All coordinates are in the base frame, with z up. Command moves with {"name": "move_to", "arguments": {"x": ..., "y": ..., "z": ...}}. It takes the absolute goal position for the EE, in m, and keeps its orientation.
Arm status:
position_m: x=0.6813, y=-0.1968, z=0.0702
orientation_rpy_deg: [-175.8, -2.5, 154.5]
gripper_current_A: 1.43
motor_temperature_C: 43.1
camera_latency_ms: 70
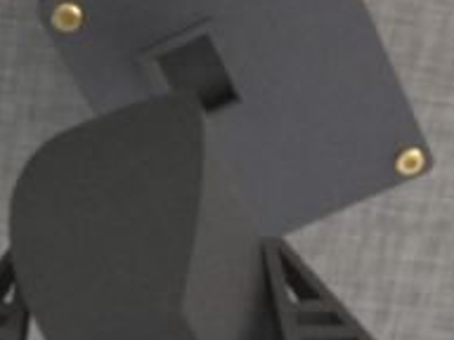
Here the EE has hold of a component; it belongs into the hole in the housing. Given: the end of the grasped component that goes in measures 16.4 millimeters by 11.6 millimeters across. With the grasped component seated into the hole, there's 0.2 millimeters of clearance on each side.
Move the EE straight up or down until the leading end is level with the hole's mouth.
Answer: {"name": "move_to", "arguments": {"x": 0.6813, "y": -0.1968, "z": 0.0539}}
